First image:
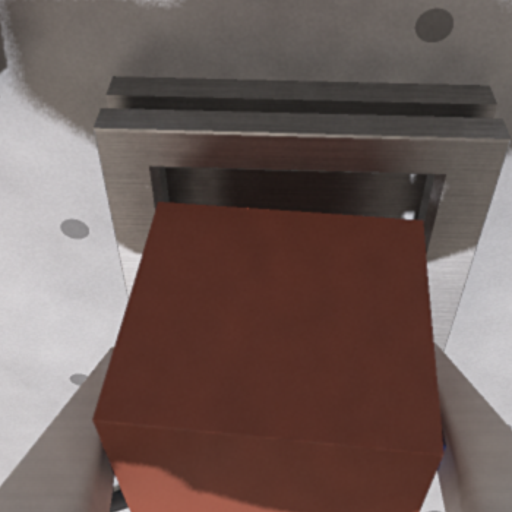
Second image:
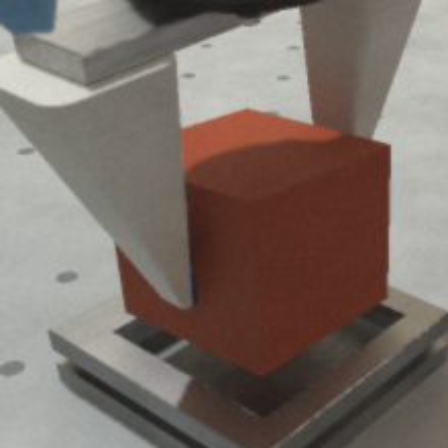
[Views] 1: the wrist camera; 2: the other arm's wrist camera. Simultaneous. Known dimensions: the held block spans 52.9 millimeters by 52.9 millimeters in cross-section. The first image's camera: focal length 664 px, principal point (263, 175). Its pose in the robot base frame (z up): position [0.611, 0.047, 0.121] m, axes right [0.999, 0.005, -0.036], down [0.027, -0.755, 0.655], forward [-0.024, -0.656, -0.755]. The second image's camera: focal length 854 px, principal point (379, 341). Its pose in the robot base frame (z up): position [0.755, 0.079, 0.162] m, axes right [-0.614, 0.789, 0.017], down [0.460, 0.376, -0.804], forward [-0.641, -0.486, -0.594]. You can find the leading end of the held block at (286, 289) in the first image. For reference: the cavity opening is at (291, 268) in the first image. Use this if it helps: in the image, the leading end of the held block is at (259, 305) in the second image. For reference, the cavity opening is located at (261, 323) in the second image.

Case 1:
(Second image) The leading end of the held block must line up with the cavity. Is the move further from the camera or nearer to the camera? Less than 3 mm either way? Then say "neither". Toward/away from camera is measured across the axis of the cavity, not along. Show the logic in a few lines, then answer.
The second image: leading end at (259, 305), cavity at (261, 323)
The first image: leading end at (286, 289), cavity at (291, 268)
Let g be the gap along the axis, d the offset away from the second image's camera, and s the offset to the right in the second image
s ≈ -0.4 mm
In the second image it looks 5.1 mm out along the axis: 0.82 g + 0.57 d = 5.1
In the first image it looks -1.1 mm across the axis (right is positive): -0.71 d - 0.71 s = -1.1
Solving: g = 4.9 mm, d = 1.9 mm
Answer: neither
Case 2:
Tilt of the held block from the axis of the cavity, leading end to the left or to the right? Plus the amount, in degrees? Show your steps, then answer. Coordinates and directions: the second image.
Leading end at (259, 305)
30 mm back along its center line: (252, 208)
If it were straight, that would be at (251, 212)
The difference has a component of 1.2 px to the right
At about 3.76 px/mm, that's 1.2 / 3.76 = 0.3 mm
Its back end leans asin(0.3 / 30) = 1° that way, so its leading end points to the left
Answer: left, 1°
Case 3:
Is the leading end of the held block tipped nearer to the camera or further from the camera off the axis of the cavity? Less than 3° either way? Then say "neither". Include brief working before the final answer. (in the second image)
Leading end at (259, 305)
30 mm back along its center line: (252, 208)
If it were straight, that would be at (251, 212)
The difference has a component of 4.7 px further from the camera
At about 1.75 px/mm, that's 4.7 / 1.75 = 2.7 mm
Its back end leans asin(2.7 / 30) = 5° that way, so its leading end points nearer to the camera
Answer: nearer
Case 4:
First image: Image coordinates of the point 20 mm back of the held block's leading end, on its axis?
(278, 368)
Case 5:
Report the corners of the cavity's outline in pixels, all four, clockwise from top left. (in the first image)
(157, 172), (436, 180), (397, 344), (179, 337)
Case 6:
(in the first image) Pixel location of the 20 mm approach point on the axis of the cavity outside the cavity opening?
(291, 341)
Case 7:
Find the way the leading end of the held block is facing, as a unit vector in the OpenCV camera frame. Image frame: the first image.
[0.11, -0.69, 0.71]
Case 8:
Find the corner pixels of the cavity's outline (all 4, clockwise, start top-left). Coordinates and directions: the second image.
(120, 331), (260, 253), (398, 315), (264, 414)
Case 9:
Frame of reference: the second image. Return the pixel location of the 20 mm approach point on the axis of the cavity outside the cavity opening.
(257, 263)
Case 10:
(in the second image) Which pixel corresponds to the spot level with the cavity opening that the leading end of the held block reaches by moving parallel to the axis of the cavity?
(260, 319)
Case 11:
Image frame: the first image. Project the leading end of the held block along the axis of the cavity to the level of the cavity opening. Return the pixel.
(286, 273)
